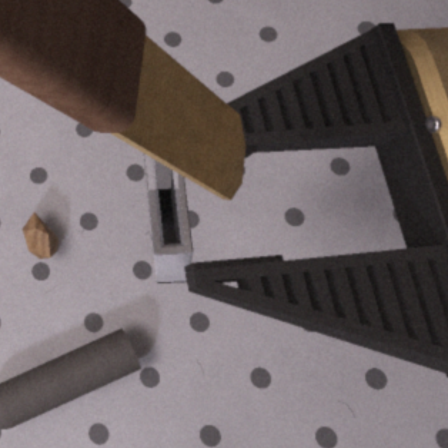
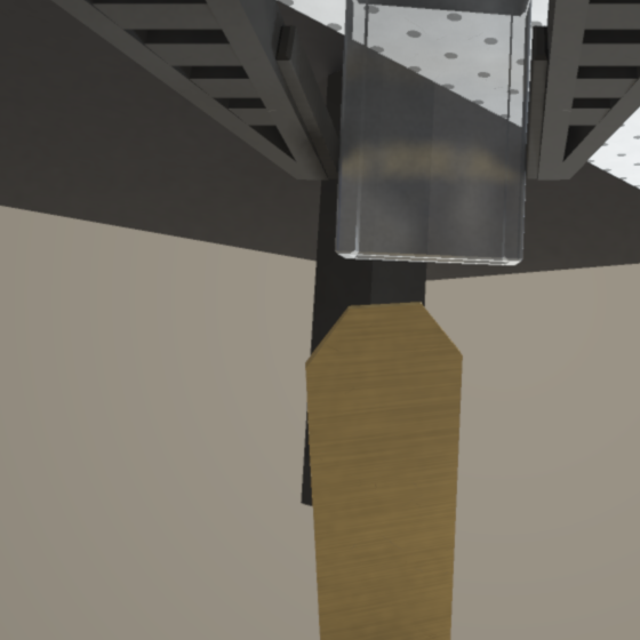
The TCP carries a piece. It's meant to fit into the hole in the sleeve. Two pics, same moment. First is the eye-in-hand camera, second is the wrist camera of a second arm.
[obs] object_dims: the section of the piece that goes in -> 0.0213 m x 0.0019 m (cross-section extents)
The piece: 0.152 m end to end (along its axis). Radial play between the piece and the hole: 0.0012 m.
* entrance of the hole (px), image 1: (167, 198)
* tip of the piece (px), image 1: (242, 164)
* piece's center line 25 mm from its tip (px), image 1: (206, 139)
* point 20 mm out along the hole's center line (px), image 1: (167, 177)
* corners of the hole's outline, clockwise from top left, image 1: (154, 155), (171, 154), (181, 242), (163, 243)
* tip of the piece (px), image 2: (385, 305)
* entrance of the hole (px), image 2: (430, 259)
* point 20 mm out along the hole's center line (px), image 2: (425, 382)
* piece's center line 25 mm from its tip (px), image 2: (386, 462)
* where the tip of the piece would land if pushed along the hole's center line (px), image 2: (388, 247)
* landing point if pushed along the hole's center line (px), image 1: (239, 173)

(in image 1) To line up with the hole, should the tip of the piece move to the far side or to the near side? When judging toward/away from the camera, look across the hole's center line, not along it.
near side

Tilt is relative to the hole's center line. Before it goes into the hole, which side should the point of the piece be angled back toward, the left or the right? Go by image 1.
It should be angled back toward the left.

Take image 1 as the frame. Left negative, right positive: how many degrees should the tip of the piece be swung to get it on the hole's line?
-21.5°

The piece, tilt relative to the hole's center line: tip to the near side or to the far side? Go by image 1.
far side

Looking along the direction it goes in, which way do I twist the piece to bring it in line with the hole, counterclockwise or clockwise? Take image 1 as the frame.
Twist it 13.5° counterclockwise.

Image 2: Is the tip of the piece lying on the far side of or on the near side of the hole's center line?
near side
